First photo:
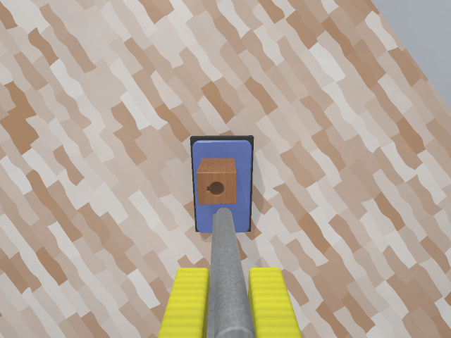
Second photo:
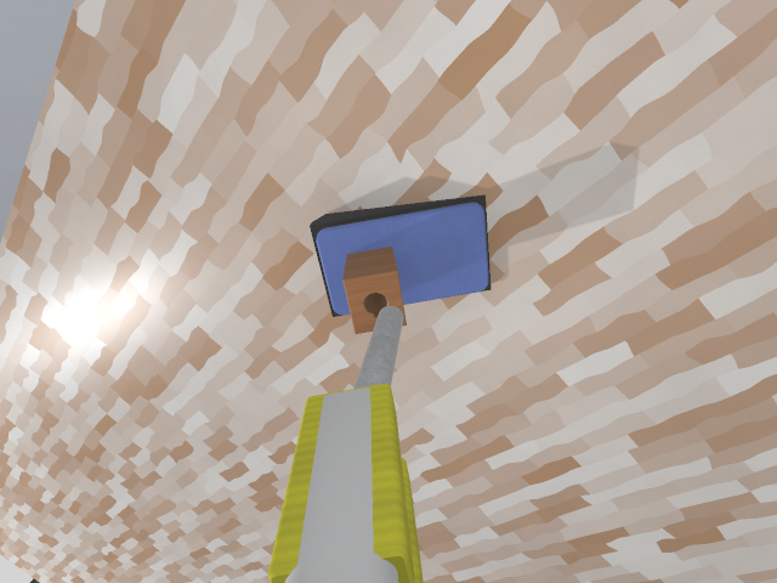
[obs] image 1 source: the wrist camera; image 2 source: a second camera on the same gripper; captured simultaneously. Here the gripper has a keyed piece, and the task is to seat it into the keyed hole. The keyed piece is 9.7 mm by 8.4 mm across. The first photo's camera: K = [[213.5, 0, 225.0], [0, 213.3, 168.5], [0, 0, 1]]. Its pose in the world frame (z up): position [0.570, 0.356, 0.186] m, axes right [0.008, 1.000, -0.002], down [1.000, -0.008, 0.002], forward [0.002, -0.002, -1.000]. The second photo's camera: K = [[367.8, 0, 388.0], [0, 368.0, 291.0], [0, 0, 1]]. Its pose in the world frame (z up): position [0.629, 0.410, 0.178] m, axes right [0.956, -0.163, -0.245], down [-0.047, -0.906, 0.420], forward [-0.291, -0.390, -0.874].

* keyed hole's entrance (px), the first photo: (216, 188)
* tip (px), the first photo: (223, 215)
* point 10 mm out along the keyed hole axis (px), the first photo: (216, 195)
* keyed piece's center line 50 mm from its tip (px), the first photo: (229, 275)
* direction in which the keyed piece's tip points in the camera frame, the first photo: [-0.04, -0.14, 0.99]
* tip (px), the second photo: (391, 316)
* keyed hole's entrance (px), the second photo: (375, 303)
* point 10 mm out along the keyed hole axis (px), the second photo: (376, 315)
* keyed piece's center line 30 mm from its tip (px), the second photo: (377, 367)
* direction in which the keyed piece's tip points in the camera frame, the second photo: [0.12, -0.37, 0.92]
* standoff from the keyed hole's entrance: 22 mm
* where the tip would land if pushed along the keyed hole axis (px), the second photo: (387, 291)
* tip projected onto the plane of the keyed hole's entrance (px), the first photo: (224, 197)
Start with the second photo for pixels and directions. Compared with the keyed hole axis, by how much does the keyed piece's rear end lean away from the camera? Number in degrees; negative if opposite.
-1
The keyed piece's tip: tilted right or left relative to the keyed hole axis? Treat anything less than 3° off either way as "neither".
right
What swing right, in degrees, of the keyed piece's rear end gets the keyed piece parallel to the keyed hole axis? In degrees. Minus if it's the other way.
+10
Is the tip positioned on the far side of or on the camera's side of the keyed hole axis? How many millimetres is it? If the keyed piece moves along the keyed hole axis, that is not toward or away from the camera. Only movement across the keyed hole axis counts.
camera's side, 5 mm
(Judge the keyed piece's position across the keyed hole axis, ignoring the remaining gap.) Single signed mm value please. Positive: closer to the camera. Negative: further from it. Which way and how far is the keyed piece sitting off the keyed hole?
5
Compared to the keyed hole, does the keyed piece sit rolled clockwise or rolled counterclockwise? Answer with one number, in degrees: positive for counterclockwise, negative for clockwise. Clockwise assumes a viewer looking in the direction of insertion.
0
